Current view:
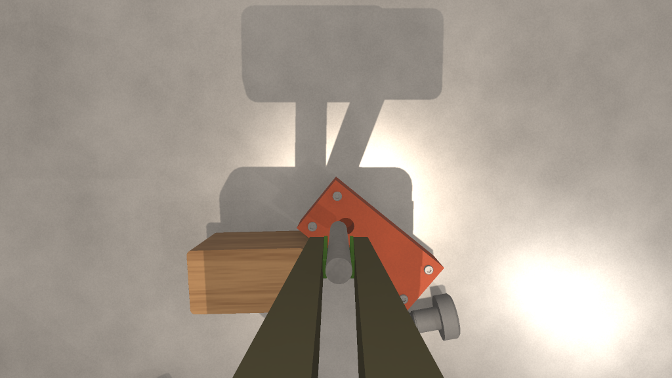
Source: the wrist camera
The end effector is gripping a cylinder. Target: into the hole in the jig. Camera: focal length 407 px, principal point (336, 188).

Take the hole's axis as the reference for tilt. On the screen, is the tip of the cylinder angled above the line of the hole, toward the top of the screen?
No
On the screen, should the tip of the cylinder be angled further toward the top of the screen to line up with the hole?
Yes
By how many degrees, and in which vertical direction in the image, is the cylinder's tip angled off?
2° down
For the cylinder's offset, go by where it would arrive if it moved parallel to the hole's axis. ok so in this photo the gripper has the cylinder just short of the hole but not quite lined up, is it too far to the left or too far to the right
too far to the left
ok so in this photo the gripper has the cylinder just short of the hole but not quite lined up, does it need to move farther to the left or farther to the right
farther to the right
